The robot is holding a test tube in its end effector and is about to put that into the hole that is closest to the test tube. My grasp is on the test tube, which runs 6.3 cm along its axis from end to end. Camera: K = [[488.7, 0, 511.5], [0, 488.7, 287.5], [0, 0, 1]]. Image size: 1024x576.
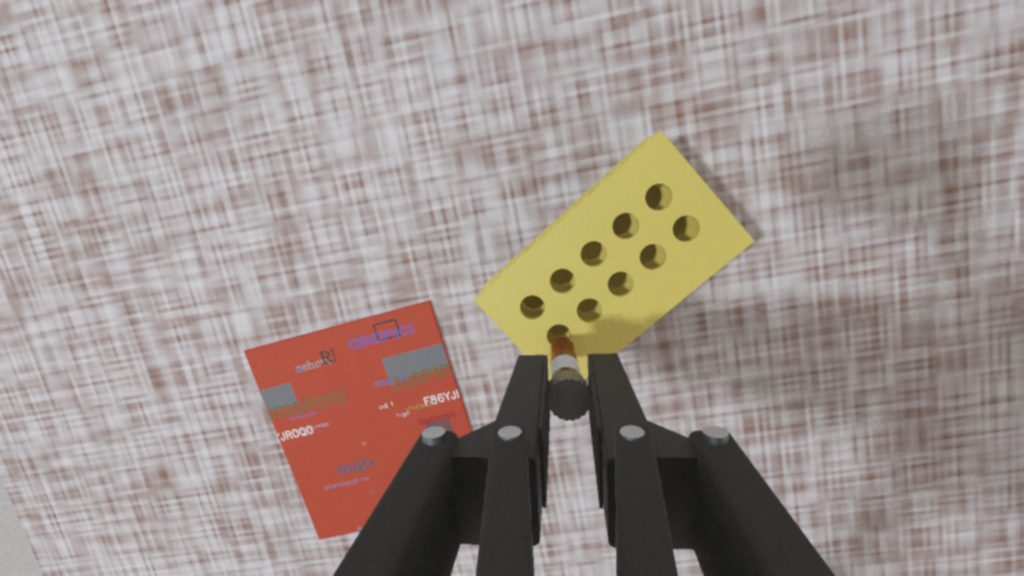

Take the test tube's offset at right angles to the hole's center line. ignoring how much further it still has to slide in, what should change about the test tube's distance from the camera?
make it closer
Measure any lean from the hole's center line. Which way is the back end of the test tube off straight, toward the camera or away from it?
Toward the camera, by 5.7°.
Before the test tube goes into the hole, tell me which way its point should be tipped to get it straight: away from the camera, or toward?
Toward
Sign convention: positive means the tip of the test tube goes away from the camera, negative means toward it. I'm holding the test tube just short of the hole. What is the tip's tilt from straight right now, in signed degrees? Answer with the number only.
5.7
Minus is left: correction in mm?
-0.8 mm
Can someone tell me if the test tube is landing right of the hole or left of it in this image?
It's landing right of it.
